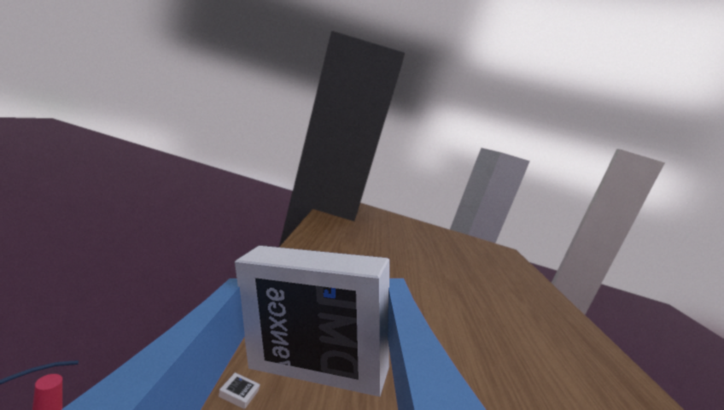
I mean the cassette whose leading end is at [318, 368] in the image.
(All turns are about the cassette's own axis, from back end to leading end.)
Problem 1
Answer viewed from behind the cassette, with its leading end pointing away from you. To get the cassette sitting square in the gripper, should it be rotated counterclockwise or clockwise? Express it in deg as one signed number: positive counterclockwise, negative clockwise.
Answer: 17

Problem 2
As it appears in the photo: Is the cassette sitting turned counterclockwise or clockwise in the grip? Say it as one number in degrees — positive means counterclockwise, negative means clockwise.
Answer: -17

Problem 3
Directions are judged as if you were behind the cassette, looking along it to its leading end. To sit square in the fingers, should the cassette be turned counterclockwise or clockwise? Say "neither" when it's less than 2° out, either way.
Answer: Counterclockwise

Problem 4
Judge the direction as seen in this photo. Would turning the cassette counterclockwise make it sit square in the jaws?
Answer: Yes

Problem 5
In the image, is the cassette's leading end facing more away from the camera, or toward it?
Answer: Away
